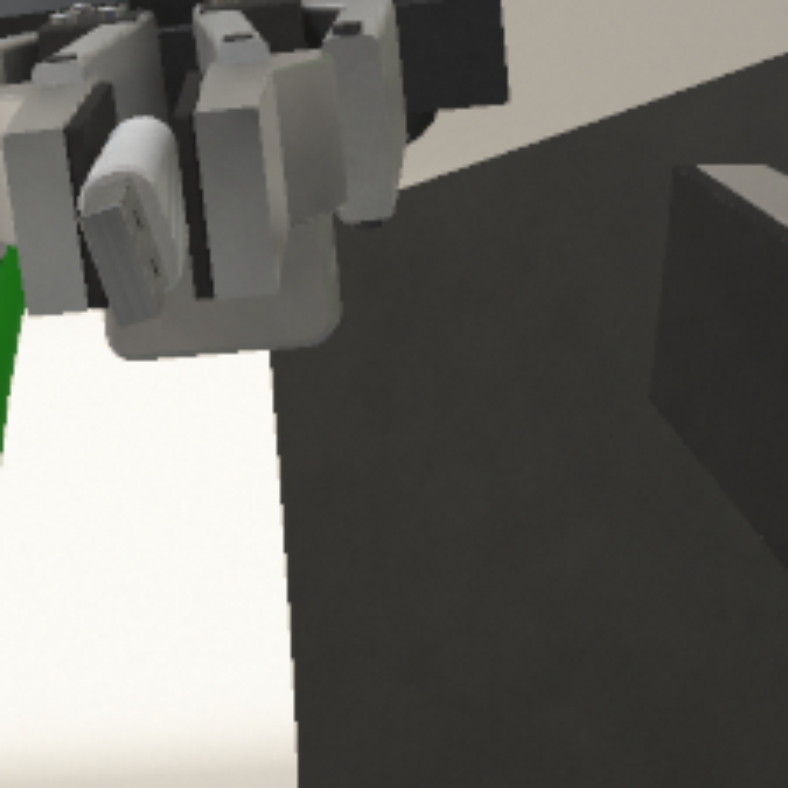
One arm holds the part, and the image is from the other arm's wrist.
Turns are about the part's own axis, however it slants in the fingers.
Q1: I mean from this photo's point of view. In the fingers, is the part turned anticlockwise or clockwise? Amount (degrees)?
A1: Anticlockwise, 12°
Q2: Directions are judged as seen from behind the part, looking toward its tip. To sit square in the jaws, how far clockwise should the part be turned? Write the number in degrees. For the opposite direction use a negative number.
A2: -12
